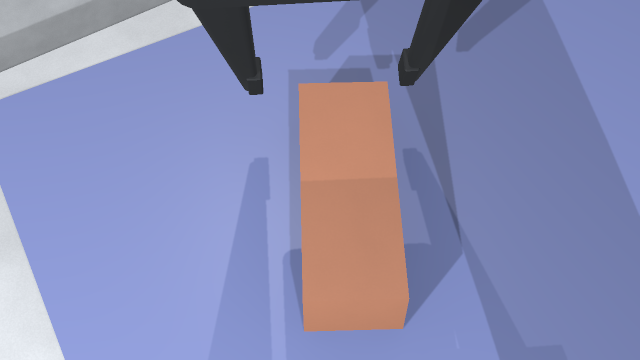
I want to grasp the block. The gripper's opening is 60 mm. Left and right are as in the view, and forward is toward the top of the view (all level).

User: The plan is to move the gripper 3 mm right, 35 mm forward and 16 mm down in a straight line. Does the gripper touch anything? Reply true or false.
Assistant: false
